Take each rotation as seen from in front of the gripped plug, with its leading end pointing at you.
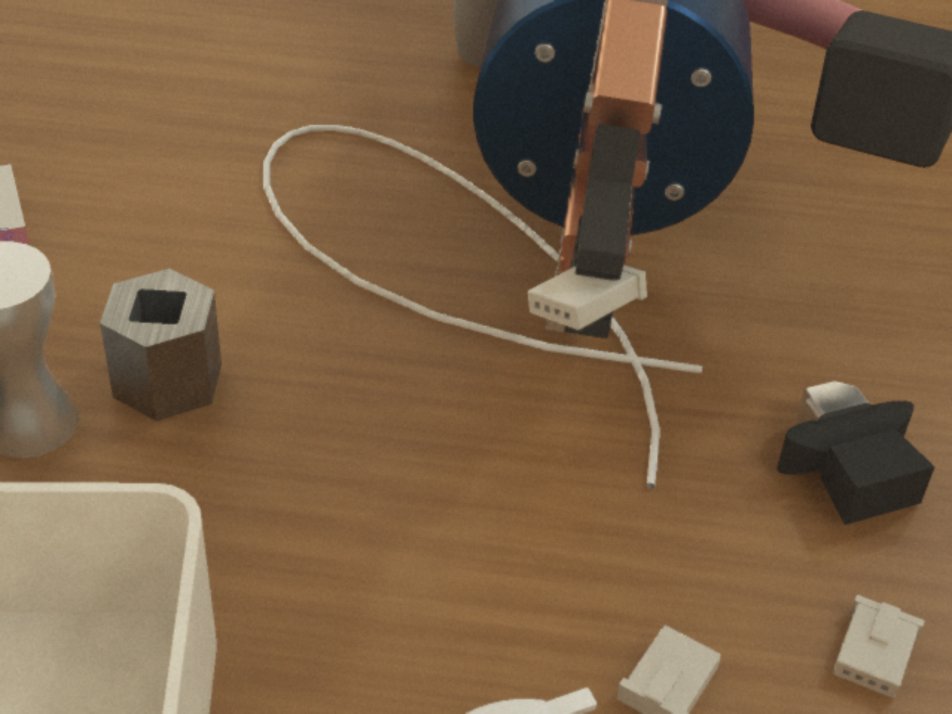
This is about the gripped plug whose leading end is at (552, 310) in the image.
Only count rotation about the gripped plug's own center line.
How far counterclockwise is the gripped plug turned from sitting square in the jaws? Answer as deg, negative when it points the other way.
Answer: 18

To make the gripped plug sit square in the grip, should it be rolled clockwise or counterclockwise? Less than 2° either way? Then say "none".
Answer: Clockwise
